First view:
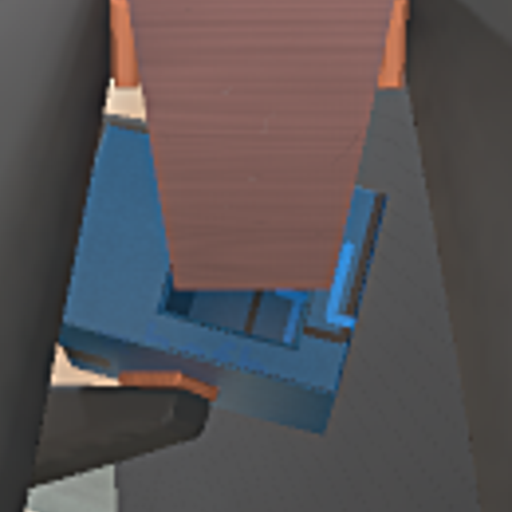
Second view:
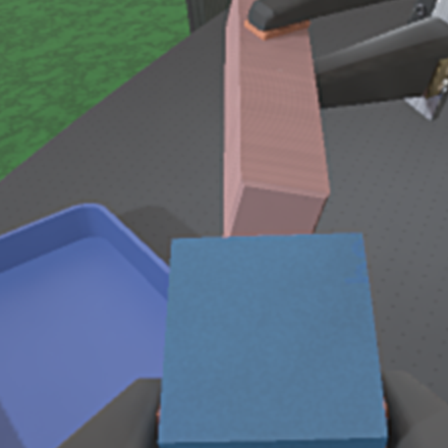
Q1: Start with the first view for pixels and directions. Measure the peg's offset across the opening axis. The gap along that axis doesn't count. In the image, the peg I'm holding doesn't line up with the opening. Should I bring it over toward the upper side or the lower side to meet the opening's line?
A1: upper

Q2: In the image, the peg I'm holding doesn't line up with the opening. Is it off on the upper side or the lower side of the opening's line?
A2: lower

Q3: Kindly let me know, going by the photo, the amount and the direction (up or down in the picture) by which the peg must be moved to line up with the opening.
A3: Up, 2.2 mm

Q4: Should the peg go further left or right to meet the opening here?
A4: left

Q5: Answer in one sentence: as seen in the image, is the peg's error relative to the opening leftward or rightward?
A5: Its error is rightward.

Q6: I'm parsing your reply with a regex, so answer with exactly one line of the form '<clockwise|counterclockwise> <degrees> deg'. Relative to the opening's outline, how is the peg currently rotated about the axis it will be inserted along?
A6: counterclockwise 15 deg

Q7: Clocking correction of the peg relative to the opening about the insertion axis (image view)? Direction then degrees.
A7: CW 15 deg
